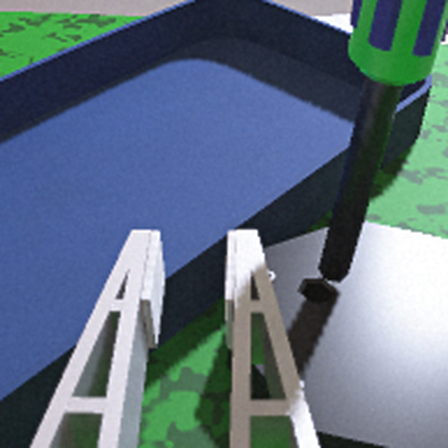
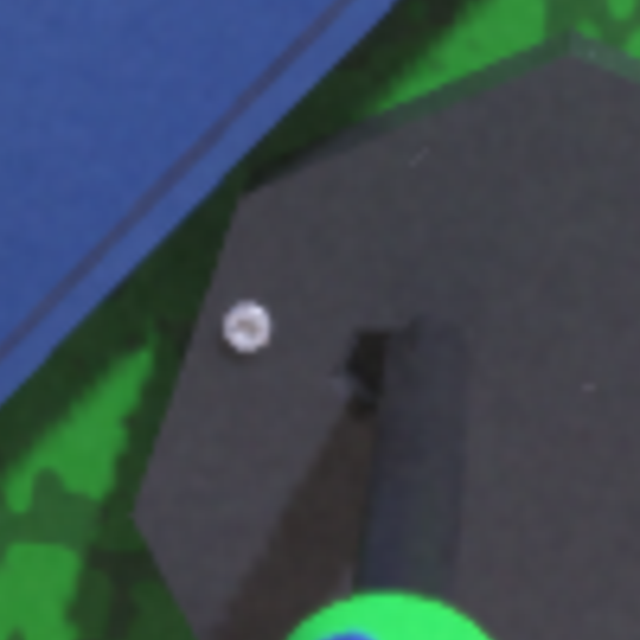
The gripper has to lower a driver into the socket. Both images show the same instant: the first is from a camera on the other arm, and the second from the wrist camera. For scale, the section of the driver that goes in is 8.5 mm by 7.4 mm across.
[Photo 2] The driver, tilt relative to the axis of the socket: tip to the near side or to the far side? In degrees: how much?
5 degrees to the near side

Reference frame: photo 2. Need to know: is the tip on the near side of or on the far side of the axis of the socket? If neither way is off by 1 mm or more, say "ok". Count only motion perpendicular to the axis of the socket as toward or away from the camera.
near side

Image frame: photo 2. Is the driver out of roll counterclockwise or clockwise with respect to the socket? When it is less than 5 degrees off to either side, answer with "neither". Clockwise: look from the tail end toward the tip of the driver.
clockwise

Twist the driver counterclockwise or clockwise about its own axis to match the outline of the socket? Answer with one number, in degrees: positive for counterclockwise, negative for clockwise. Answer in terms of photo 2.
20

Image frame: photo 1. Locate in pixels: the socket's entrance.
[317, 290]

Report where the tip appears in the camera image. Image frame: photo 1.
[332, 272]

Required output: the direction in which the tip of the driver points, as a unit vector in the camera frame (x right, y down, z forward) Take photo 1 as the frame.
[-0.12, 0.69, 0.72]

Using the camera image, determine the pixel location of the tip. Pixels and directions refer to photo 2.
[430, 352]

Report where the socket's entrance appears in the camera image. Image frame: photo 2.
[383, 378]

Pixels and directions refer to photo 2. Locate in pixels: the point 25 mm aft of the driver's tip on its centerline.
[418, 459]

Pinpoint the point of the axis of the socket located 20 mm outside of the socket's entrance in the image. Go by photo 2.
[370, 443]

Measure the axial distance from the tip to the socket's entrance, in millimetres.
3.0

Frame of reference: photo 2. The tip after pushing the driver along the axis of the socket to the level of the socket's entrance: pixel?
[431, 343]

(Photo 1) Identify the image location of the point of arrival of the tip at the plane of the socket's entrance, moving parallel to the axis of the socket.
[331, 280]

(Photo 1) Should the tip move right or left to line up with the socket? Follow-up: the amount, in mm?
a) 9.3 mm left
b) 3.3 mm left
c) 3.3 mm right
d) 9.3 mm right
b

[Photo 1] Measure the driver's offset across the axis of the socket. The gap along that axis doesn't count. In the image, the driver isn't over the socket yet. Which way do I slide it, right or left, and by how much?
Left, 3.3 mm
